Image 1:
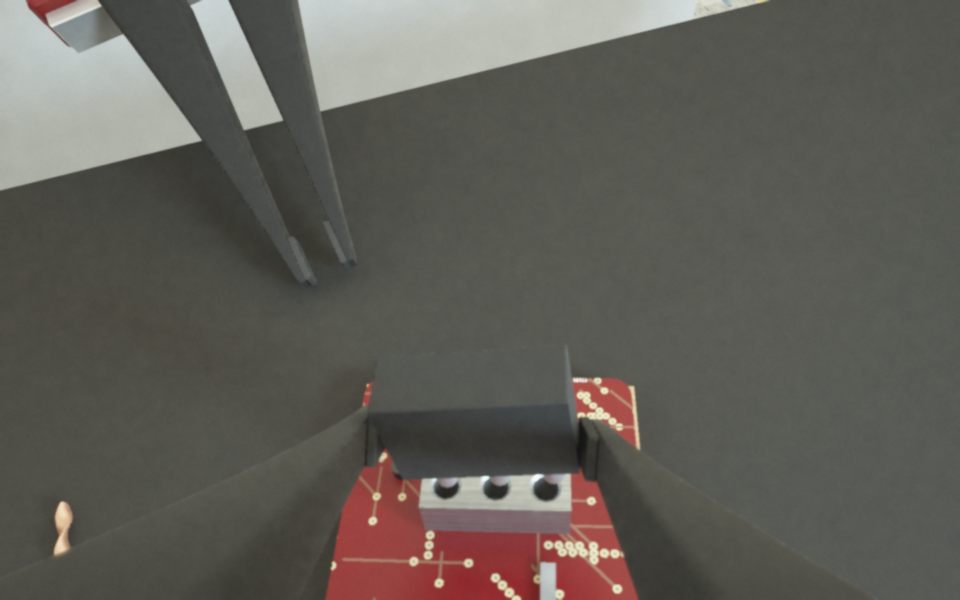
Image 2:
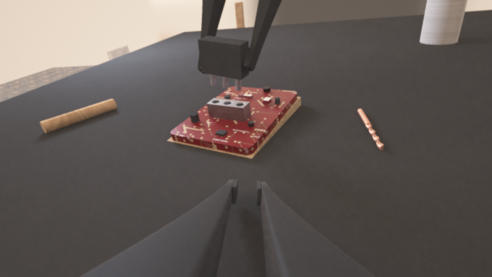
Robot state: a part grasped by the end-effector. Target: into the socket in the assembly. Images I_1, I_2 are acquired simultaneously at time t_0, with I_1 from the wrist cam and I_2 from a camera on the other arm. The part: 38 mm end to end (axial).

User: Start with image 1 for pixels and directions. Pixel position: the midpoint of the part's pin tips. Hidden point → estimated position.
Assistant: [500, 475]
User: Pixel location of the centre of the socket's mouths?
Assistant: [495, 486]
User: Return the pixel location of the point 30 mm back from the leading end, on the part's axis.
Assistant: [475, 402]
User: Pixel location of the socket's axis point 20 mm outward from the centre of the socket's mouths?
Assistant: [490, 443]
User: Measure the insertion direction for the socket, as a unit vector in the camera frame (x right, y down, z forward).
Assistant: [0.07, 0.66, 0.75]
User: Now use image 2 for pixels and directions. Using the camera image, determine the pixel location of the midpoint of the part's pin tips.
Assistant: [225, 87]
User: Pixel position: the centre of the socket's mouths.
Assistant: [227, 102]
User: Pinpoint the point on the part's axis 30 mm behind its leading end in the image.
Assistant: [223, 51]
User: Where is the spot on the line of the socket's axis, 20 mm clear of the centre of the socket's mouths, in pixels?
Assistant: [224, 80]
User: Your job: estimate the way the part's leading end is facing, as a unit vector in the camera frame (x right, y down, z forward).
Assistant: [0.02, 0.82, 0.57]
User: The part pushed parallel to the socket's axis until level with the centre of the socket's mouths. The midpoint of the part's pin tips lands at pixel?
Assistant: [228, 100]
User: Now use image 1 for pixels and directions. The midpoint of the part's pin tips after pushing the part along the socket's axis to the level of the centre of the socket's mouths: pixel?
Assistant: [502, 500]
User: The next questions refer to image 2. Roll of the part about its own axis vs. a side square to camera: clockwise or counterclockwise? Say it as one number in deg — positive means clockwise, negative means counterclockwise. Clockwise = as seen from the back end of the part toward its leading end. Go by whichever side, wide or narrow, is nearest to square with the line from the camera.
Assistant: 33
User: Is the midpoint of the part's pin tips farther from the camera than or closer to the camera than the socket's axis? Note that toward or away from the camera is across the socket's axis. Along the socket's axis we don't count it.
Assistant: Farther
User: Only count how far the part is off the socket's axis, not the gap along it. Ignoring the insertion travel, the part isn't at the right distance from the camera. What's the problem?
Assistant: It's too far from the camera.
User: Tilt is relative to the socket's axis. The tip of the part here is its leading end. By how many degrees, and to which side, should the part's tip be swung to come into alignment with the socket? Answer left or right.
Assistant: 5 degrees, right
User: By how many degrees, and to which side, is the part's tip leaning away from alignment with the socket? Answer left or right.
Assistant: 5 degrees, left
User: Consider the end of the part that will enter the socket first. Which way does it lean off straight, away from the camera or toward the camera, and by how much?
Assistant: Away from the camera, 4°
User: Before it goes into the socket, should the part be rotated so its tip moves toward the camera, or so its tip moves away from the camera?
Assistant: It should be rotated so its tip moves toward the camera.
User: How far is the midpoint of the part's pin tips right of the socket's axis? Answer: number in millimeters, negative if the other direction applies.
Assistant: 0.5
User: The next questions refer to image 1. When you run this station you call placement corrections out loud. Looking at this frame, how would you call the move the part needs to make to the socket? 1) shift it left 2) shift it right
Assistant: 1
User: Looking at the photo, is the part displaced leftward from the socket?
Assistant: No
